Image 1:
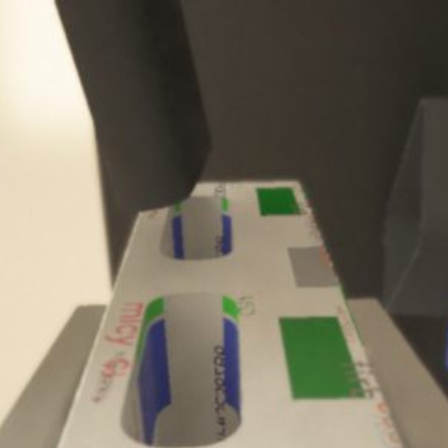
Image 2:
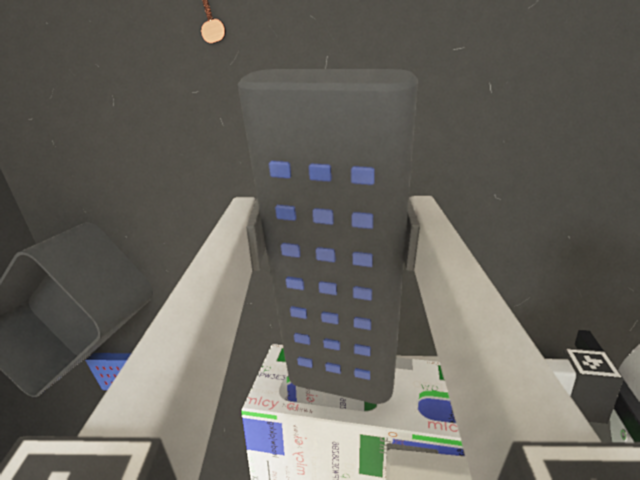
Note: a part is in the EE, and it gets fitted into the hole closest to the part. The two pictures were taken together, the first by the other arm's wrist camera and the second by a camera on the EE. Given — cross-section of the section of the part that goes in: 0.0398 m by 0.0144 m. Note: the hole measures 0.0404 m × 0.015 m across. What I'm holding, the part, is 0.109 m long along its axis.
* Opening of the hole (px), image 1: [198, 223]
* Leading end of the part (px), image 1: [171, 178]
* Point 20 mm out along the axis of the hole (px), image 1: [194, 126]
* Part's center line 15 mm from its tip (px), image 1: [150, 99]
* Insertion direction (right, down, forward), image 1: [0.02, 0.84, 0.54]
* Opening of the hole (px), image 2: [328, 391]
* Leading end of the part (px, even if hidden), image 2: [340, 380]
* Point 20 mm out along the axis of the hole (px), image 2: [328, 351]
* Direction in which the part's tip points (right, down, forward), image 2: [0.06, 0.81, 0.58]
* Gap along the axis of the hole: 11.3 mm
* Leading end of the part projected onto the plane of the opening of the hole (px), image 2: [340, 402]
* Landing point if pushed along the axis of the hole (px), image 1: [175, 232]
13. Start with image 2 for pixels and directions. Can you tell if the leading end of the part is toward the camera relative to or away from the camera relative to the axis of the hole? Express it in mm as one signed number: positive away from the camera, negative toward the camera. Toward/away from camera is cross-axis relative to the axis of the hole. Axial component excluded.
-5.5
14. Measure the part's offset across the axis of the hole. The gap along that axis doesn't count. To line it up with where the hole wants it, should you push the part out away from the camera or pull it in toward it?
Push out
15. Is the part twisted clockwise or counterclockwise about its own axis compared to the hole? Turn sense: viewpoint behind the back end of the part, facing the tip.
Clockwise
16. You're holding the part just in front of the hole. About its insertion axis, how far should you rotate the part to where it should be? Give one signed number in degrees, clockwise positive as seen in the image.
-6°
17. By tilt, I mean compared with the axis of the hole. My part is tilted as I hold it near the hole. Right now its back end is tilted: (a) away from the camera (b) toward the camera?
b
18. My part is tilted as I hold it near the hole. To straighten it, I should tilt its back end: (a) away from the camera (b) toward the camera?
a
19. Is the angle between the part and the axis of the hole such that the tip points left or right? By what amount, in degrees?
2 degrees right
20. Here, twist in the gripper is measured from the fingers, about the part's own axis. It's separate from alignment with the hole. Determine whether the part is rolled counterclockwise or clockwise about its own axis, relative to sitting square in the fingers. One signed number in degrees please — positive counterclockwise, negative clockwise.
-15
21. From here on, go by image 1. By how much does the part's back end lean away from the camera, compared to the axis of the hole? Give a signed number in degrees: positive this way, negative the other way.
1
